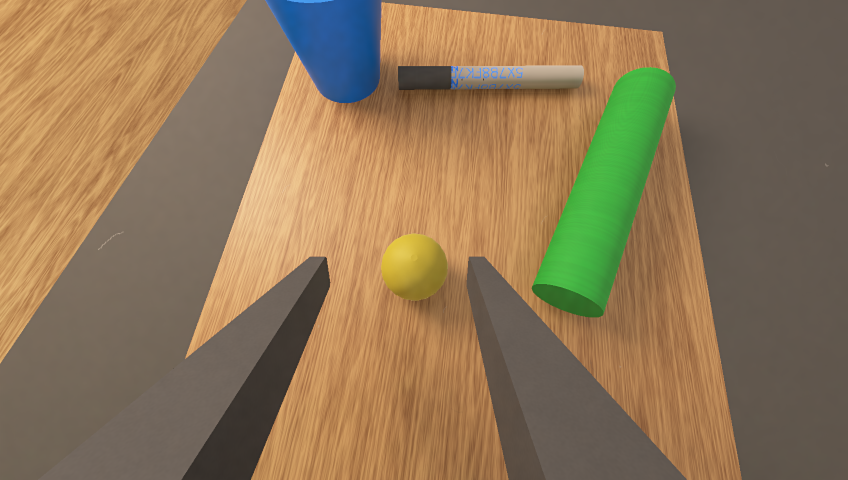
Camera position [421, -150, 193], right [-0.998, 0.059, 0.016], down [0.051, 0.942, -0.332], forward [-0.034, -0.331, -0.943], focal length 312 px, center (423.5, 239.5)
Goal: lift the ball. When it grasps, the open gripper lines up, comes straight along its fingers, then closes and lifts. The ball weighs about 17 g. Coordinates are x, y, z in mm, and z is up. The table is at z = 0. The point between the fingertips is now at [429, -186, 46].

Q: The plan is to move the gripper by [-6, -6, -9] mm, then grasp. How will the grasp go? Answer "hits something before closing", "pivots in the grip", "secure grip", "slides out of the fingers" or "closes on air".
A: slides out of the fingers

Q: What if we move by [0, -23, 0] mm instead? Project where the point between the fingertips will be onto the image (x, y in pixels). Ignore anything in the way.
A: [396, 226]

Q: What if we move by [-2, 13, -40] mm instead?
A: [406, 308]

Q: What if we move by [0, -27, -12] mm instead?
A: [398, 227]
